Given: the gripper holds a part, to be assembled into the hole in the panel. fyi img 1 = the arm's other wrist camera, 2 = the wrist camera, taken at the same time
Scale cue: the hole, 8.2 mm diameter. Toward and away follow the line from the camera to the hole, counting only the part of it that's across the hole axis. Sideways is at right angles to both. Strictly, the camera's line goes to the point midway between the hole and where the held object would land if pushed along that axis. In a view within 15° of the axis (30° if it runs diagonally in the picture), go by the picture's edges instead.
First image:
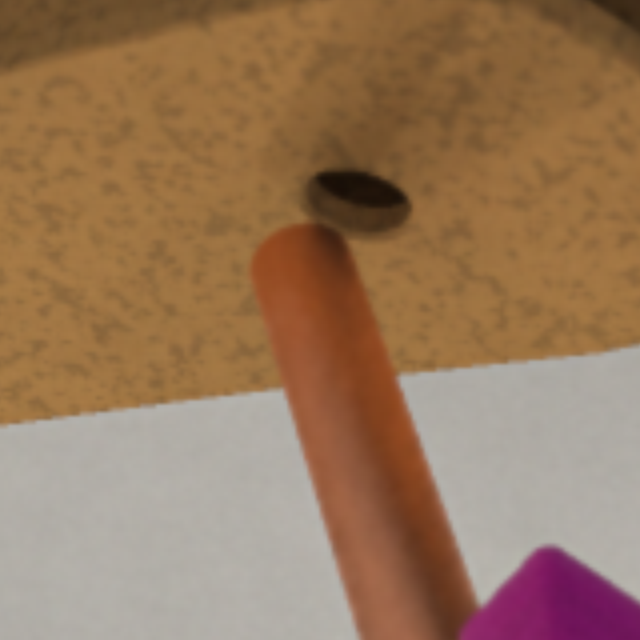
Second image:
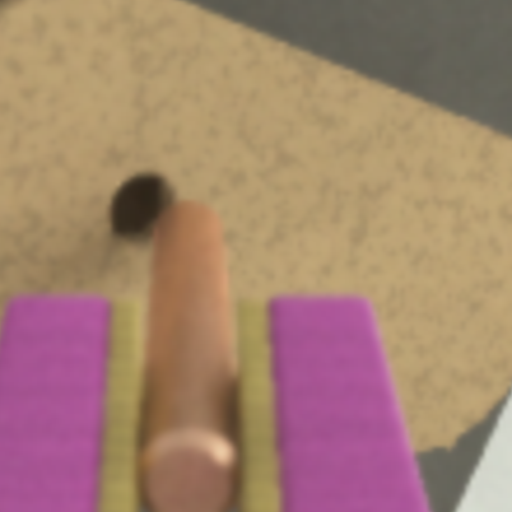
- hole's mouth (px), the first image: (356, 206)
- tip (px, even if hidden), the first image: (298, 258)
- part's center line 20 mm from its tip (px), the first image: (352, 421)
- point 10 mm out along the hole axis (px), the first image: (328, 314)
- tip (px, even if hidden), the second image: (188, 232)
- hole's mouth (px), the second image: (143, 210)
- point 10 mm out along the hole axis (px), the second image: (188, 238)
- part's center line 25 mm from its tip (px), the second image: (188, 296)
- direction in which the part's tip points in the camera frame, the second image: [0.00, -0.37, 0.93]
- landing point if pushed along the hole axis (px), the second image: (169, 220)
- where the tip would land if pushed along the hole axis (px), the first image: (311, 211)
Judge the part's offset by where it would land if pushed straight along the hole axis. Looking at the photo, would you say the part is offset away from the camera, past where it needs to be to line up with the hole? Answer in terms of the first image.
Yes
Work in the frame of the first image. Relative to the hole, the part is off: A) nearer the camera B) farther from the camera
B
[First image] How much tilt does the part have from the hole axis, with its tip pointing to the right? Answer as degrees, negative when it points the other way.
-19.4
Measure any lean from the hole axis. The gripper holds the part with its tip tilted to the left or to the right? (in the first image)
The tip is tilted to the left.
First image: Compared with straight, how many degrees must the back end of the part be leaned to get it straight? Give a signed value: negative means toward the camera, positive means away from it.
+25.3°
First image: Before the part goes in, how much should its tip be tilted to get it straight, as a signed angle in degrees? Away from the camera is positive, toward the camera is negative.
-25.3°
